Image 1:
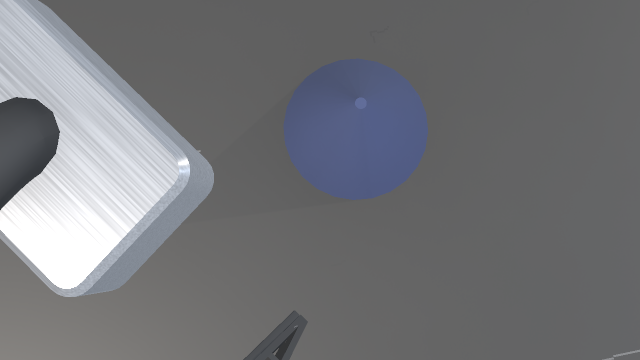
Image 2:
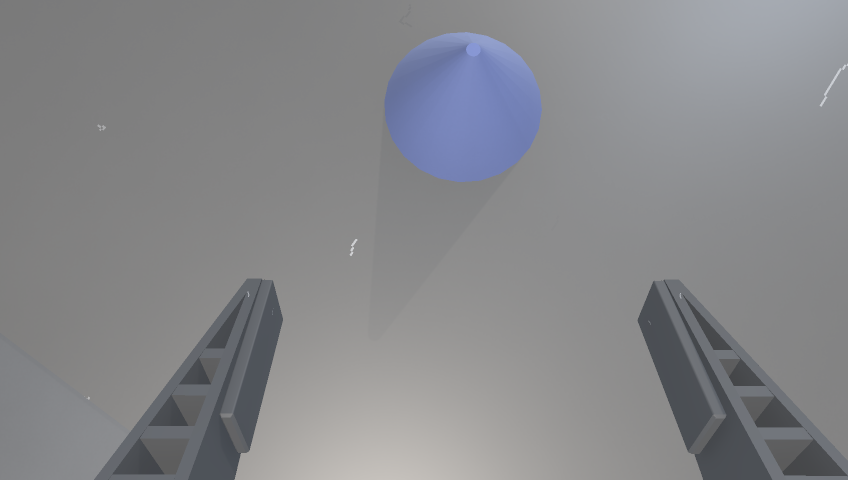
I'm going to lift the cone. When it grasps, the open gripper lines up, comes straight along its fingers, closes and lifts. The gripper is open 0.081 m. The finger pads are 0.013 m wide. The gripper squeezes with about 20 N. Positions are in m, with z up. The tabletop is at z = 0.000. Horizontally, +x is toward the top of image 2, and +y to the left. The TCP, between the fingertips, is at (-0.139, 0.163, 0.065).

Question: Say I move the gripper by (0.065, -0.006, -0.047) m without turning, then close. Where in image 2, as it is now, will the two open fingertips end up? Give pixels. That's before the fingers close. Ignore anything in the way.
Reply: (343, 105) and (591, 106)

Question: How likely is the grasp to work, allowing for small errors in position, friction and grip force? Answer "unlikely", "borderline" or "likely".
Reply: unlikely

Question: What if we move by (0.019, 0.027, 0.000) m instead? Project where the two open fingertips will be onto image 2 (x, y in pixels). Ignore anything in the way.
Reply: (164, 216) and (521, 217)

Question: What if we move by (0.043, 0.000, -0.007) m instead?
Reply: (293, 123) and (621, 124)
